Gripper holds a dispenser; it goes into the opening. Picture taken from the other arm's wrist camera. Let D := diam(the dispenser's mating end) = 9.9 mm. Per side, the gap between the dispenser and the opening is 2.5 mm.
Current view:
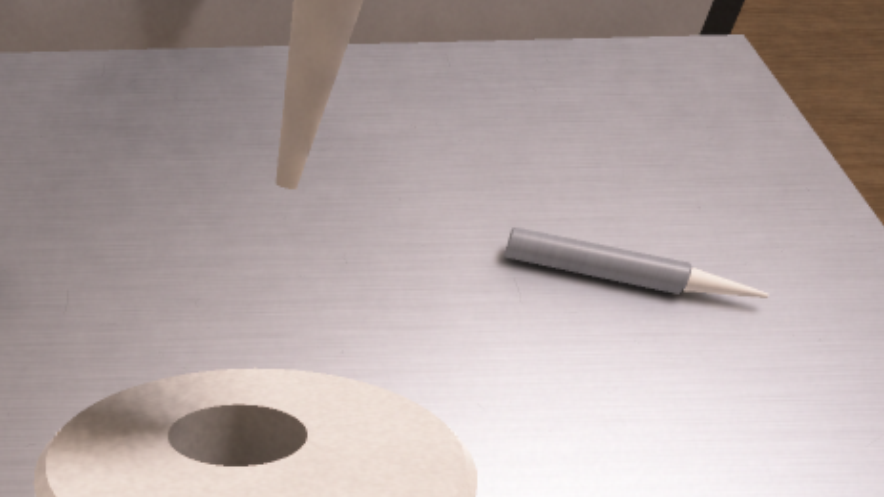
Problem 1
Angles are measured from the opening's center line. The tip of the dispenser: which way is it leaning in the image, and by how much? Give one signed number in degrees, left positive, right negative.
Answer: 12°
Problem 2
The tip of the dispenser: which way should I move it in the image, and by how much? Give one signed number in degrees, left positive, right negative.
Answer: -12°
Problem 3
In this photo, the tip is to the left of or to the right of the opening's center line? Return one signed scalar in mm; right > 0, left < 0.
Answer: 5
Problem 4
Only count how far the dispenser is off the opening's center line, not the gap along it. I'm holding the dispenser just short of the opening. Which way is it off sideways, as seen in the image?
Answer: Right.
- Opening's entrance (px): [237, 433]
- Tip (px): [286, 186]
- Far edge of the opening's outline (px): [239, 404]
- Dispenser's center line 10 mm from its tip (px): [312, 67]
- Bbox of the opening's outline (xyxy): [167, 404, 307, 466]
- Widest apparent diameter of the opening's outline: 140 px
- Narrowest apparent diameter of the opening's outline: 61 px
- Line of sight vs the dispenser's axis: 82°
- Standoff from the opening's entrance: 25 mm
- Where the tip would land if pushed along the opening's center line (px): [281, 429]
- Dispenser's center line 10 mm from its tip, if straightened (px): [288, 65]
